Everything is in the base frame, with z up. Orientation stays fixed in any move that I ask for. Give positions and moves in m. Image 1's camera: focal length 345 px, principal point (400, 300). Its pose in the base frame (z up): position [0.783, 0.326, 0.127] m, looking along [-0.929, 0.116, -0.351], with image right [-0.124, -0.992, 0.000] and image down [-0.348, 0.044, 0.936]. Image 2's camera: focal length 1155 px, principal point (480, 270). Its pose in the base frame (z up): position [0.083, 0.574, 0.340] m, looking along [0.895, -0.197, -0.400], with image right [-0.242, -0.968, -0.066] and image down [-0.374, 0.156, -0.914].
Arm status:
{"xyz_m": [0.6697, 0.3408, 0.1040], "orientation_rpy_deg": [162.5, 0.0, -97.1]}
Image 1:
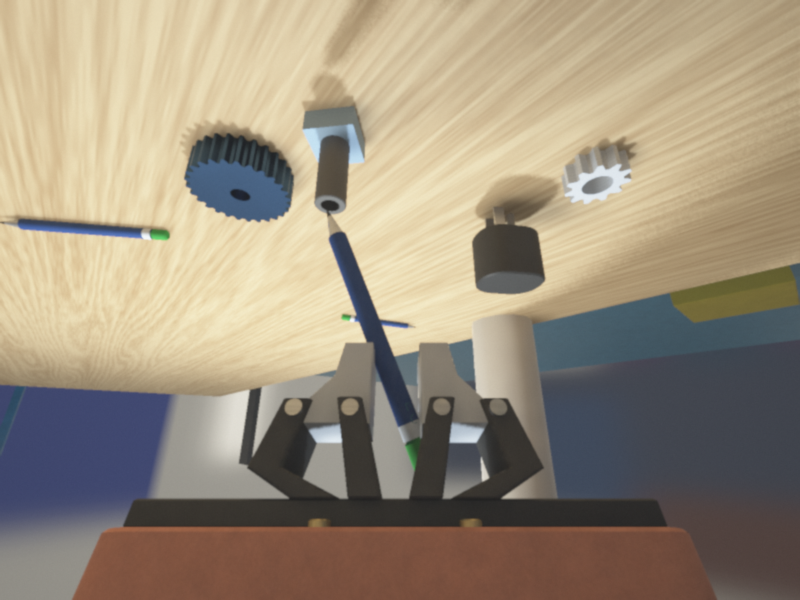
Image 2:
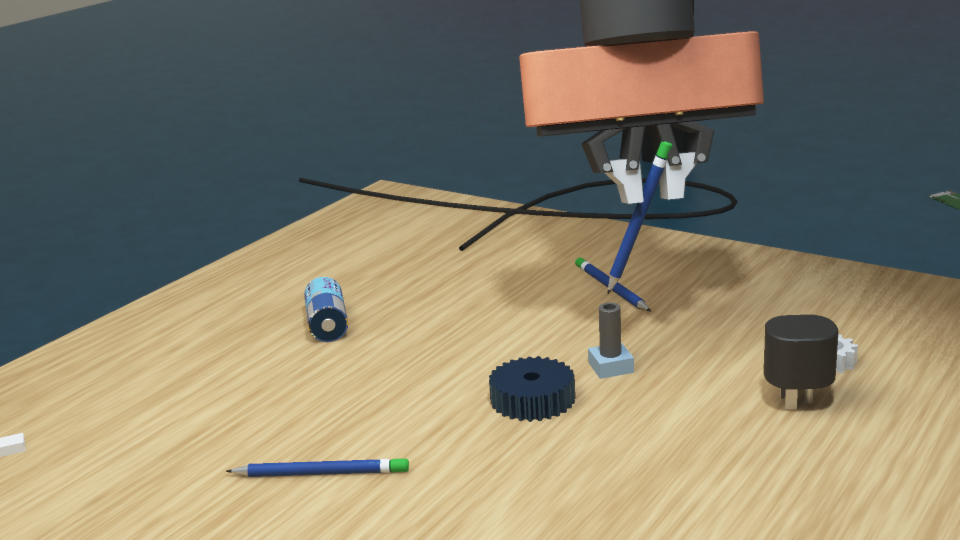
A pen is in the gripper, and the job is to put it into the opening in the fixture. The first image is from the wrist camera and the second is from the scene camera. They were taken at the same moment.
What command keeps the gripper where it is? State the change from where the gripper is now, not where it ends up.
[0.0000, 0.0000, 0.0000]
